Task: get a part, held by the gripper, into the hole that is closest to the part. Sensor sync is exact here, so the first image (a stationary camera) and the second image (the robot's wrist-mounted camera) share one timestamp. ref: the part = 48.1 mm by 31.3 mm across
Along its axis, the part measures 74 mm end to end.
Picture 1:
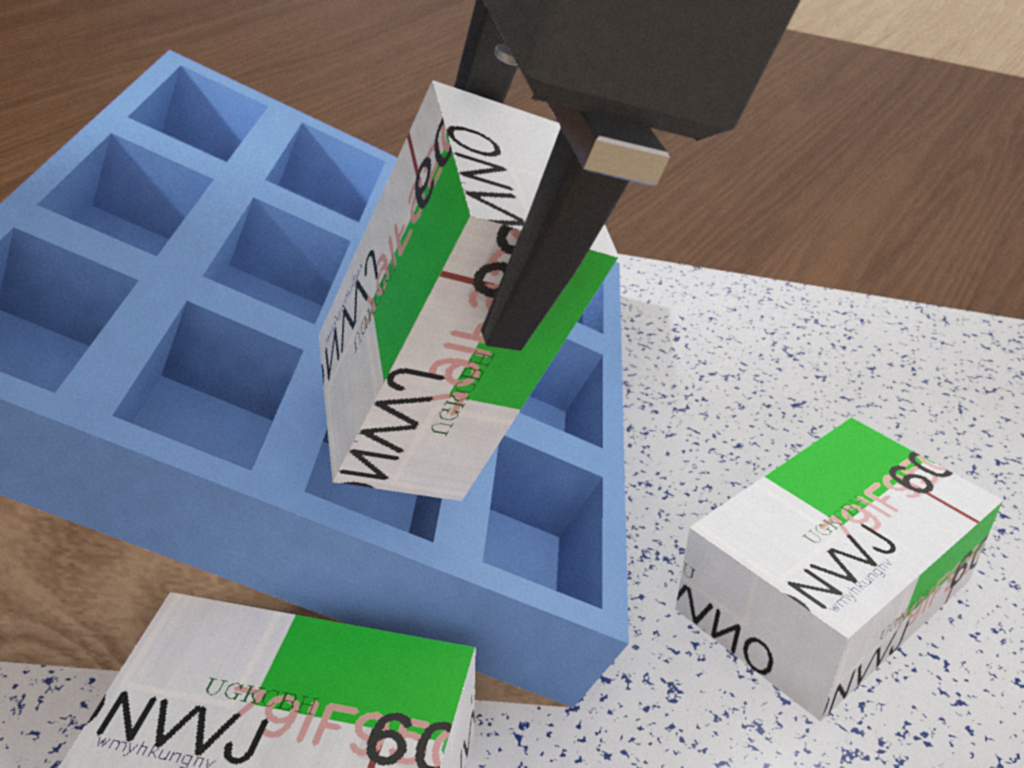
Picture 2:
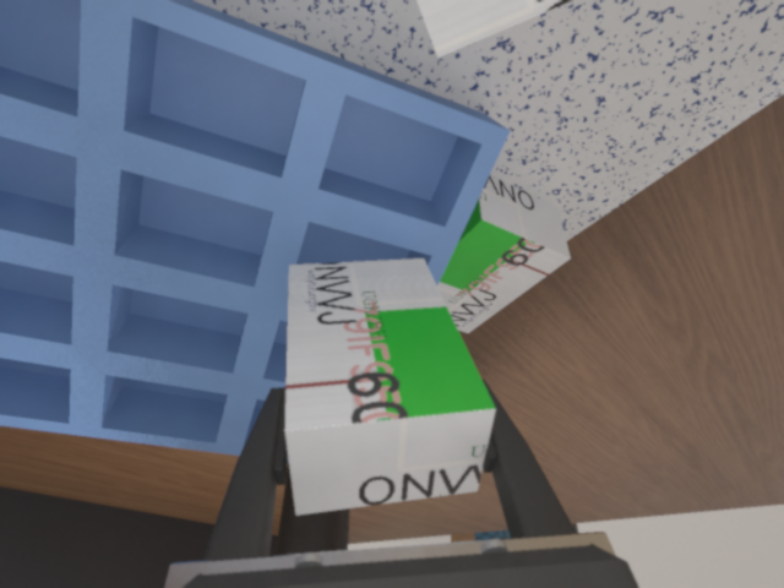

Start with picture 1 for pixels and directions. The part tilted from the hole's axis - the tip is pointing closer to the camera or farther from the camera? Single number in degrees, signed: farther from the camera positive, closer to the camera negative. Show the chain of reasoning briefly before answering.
If it were straight, the part would be seen about 52° from end-on
It's seen about 49° from end-on
Its tail end leans 52 - 49 = 3° closer to the camera, so its tip points farther from the camera
So: 3

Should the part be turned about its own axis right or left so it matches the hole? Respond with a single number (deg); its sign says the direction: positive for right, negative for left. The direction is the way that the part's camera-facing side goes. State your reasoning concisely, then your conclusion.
Across its tip, its midline runs from [325, 403] to [446, 425]
Matched to the hole, that would run from [326, 389] to [446, 439]
So it's rolled about 18° right
So: -18

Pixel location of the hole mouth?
[388, 450]

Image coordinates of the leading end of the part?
[387, 415]

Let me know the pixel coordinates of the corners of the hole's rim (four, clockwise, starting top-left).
[348, 369], [458, 415], [433, 542], [304, 491]

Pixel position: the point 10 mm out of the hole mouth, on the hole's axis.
[403, 422]

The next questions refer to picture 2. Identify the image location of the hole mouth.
[359, 275]

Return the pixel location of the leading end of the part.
[357, 298]

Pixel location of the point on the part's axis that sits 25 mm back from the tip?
[366, 339]

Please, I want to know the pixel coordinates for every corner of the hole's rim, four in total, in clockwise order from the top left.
[308, 221], [432, 255], [402, 321], [287, 294]

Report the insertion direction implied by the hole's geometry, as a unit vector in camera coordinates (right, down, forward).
[-0.13, -0.54, 0.84]

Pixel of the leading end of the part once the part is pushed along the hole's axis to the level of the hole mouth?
[356, 284]

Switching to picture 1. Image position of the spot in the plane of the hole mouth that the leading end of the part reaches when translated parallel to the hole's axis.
[372, 443]

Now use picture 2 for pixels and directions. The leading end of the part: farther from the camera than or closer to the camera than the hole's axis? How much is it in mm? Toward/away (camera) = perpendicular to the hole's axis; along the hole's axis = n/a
3.9 mm farther

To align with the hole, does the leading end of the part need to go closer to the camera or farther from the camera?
closer
